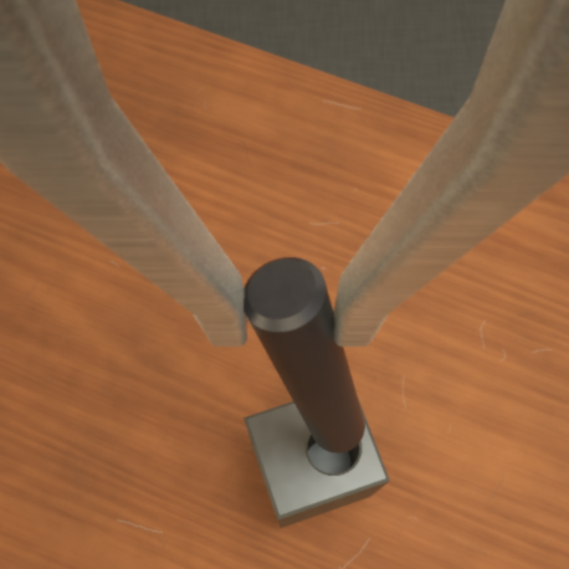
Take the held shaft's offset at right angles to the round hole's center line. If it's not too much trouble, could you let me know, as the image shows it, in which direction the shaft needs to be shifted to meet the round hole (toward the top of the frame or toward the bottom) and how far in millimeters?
Toward the bottom of the frame, 1.2 mm
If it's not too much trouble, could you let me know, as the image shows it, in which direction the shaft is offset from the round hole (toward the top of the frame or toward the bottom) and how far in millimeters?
Toward the top of the frame, 1.2 mm
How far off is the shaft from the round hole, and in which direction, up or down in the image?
1.2 mm up
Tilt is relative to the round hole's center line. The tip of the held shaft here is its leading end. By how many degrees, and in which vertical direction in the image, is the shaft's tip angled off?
7° down
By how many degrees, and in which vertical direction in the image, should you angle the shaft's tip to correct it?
7° up
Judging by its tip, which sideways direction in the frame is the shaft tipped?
Right
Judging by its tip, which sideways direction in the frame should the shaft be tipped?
Left
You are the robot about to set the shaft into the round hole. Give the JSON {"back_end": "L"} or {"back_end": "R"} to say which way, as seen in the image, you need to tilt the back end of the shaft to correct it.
{"back_end": "R"}
